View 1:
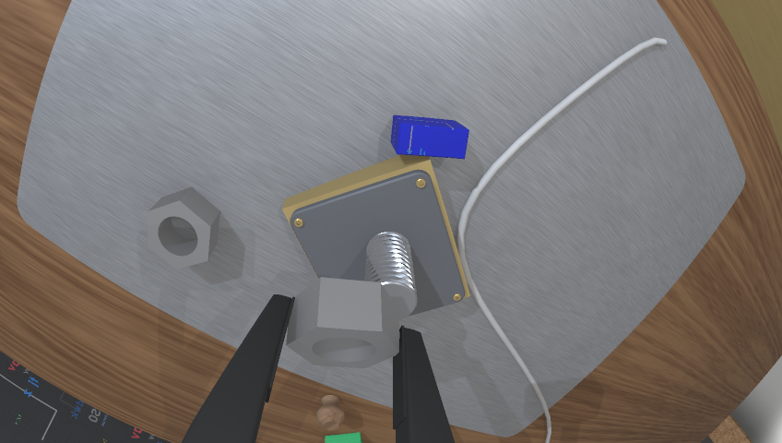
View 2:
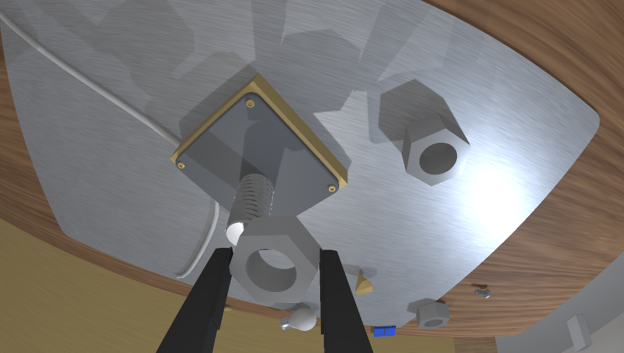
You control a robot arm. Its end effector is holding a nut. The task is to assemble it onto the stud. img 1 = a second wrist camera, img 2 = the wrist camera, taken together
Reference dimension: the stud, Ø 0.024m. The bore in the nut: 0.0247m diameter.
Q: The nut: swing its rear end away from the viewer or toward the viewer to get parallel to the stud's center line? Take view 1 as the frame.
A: Toward
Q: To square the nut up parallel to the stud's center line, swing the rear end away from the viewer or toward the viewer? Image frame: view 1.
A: Toward
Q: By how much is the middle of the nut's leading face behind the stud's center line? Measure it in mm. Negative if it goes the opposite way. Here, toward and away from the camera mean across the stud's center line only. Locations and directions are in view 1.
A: -5.8
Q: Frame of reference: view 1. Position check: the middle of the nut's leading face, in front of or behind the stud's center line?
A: In front
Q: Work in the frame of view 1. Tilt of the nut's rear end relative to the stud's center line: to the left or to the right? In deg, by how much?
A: 2.4 deg right
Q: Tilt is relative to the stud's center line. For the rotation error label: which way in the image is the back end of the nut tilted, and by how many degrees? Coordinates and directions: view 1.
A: Right, 2.4°
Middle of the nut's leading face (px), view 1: [345, 304]
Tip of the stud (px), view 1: [390, 303]
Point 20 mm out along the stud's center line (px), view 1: [391, 335]
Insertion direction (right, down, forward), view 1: [-0.02, -0.47, 0.88]
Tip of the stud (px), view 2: [245, 236]
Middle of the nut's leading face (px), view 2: [280, 249]
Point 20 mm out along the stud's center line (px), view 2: [239, 265]
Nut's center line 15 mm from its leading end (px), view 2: [273, 265]
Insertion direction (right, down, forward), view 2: [0.00, -0.59, 0.81]
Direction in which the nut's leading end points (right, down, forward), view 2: [0.13, -0.29, 0.95]
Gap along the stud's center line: 8.7 mm
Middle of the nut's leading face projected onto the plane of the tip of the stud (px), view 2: [281, 237]
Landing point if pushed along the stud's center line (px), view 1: [346, 291]
